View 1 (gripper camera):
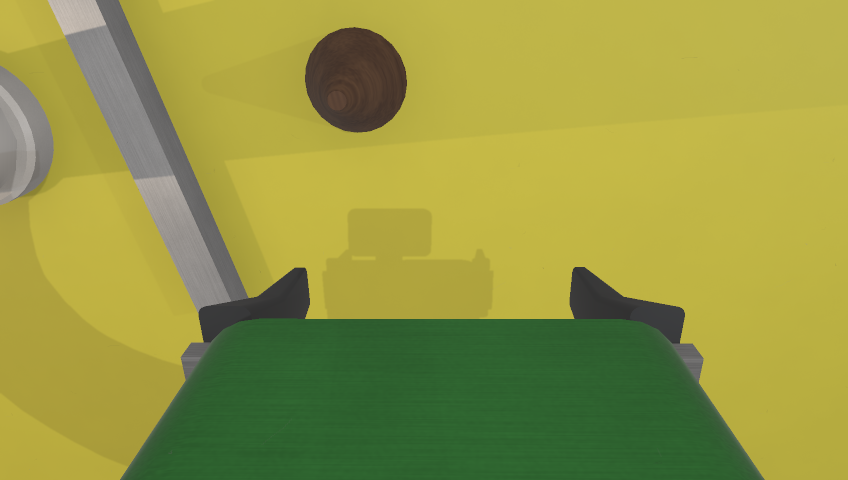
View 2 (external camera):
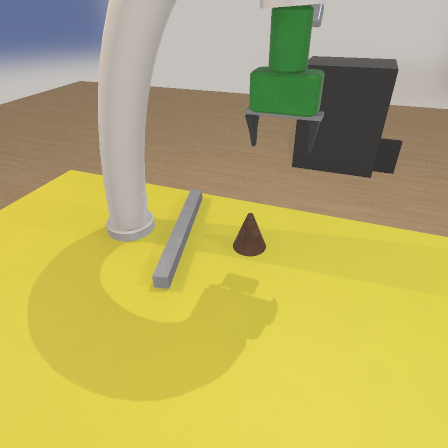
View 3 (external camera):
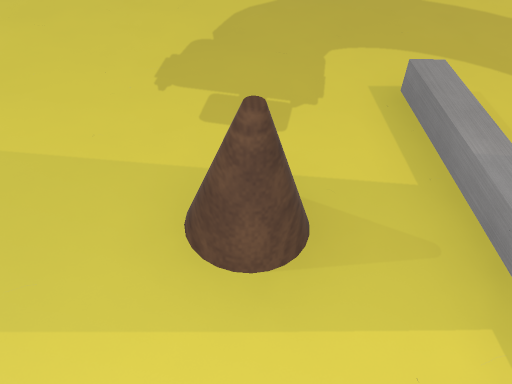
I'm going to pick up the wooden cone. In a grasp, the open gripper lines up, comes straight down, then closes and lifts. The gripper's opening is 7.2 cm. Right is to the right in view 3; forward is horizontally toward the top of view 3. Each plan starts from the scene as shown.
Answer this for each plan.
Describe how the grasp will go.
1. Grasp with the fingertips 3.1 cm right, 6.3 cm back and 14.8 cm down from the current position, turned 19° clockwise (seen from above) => The fingers miss it, and close on air.
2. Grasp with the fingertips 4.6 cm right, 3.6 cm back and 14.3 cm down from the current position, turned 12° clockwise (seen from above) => It's held firmly, and lifts cleanly.
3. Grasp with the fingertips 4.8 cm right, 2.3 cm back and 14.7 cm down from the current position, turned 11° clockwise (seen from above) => A finger catches its edge, and pushes it aside.
